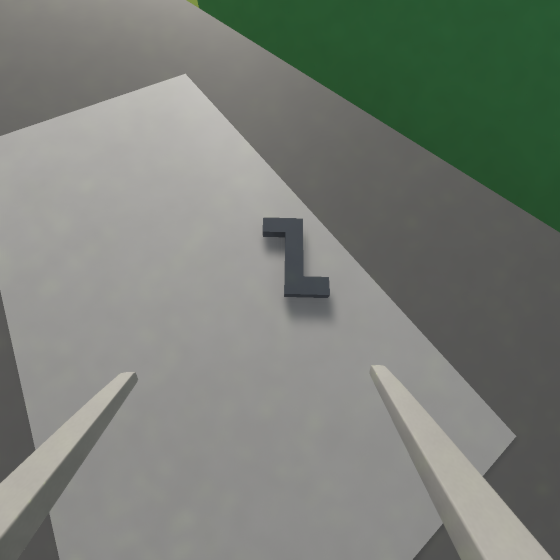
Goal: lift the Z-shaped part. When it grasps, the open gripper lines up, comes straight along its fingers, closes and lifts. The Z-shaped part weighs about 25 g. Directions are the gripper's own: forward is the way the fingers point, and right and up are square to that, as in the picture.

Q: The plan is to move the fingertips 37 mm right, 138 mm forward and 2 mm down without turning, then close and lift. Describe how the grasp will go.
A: It's held firmly, and lifts cleanly.

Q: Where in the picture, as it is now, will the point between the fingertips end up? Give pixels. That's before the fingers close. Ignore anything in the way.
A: [301, 267]

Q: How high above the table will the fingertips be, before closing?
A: 6 mm

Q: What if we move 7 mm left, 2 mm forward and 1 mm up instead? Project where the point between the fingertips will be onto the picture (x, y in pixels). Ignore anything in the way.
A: [239, 368]

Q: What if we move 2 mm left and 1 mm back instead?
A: [250, 374]

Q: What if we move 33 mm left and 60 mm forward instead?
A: [214, 304]

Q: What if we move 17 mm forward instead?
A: [257, 345]
